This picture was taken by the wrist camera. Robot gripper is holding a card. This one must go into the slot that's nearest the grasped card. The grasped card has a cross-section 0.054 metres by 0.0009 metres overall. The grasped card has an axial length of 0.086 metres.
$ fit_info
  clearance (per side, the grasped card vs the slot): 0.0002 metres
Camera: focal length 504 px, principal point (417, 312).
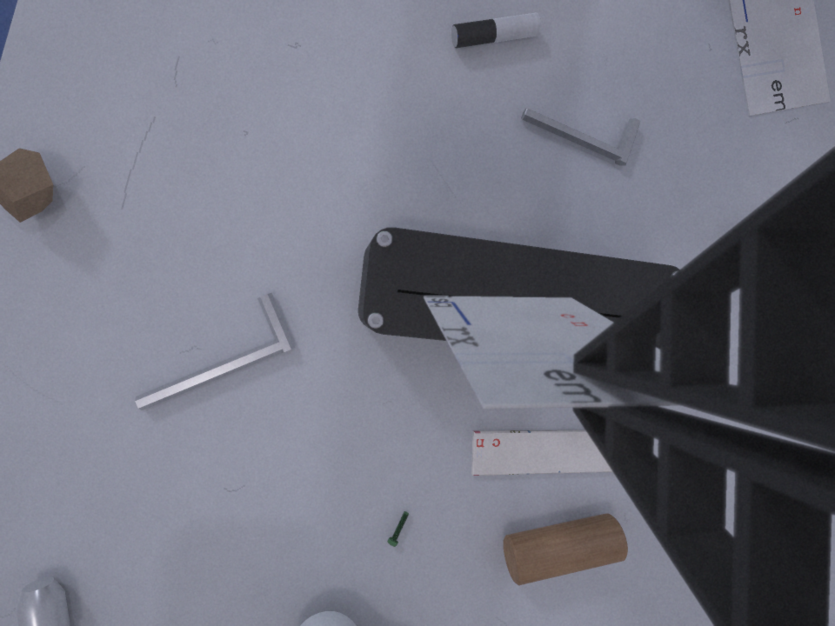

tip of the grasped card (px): (499, 298)
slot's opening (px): (460, 298)
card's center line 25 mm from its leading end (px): (521, 317)
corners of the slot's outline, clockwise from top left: (400, 289), (518, 303), (518, 306), (399, 292)
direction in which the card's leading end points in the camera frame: [-0.12, -0.27, 0.96]
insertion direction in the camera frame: [-0.17, -0.02, 0.99]
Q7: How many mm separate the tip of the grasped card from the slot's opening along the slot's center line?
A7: Hard to tell from nearly end-on: probably 23 to 45 mm. A look from the side would help.
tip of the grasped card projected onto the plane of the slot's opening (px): (471, 298)
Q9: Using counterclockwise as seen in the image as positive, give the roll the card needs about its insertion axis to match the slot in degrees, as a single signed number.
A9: -6
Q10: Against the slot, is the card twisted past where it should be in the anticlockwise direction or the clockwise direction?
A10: anticlockwise
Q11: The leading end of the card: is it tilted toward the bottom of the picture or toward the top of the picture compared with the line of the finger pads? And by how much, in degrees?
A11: 14° up
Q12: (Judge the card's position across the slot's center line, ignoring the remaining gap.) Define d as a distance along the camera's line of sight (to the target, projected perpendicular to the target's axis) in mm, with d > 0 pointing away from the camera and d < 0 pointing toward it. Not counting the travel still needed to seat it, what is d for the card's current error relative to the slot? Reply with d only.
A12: 5
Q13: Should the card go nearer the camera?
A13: Yes
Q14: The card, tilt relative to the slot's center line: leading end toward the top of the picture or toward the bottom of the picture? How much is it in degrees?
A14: 14° up
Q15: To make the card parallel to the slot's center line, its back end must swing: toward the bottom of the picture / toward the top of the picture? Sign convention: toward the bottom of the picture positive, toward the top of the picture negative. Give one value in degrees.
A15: -14
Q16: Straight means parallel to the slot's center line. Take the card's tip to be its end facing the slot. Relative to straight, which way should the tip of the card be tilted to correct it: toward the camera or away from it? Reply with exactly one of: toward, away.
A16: toward
